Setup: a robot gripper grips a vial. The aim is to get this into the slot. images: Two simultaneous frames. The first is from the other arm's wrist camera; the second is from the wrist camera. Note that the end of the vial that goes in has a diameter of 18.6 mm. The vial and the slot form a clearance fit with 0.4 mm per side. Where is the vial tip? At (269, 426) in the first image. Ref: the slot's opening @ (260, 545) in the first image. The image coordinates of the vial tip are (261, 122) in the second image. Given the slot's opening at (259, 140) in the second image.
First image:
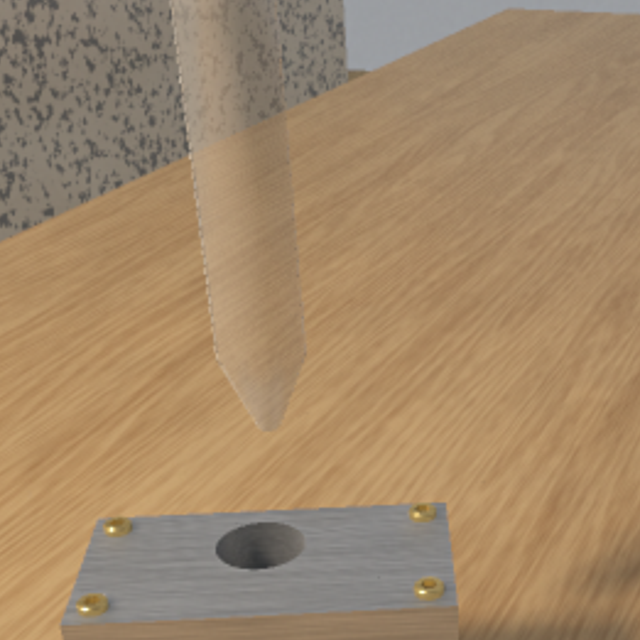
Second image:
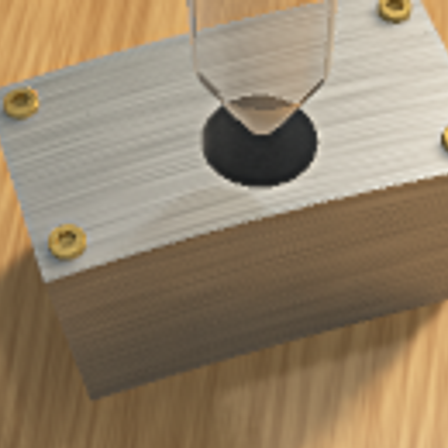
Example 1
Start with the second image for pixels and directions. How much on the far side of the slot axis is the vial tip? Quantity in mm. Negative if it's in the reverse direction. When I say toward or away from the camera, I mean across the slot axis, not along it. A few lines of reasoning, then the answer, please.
The second image: bottom at (261, 122), slot at (259, 140)
The first image: bottom at (269, 426), slot at (260, 545)
Let g be the gap along the axis, d the offset away from the second image's camera, and s the offset to the right in the second image
s ≈ 0.4 mm
In the second image it looks 2.8 mm out along the axis: 0.55 g + 0.84 d = 2.8
In the first image it looks 24.9 mm out along the axis: 0.85 g - 0.47 d + 0.23 s = 24.9
Solving: g = 22.8 mm, d = -11.6 mm
=> -11.6
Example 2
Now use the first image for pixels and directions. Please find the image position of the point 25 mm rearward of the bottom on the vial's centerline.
(257, 315)
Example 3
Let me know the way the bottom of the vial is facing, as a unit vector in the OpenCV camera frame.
[0.02, 0.85, 0.53]
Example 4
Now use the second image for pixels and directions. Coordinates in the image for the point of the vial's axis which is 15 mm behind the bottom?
(262, 63)
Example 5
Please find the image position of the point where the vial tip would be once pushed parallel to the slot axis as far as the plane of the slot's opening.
(261, 197)
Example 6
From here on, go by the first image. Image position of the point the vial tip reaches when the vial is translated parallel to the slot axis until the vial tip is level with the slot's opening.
(278, 518)
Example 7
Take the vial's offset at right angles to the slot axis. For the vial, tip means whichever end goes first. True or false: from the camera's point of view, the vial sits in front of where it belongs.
False
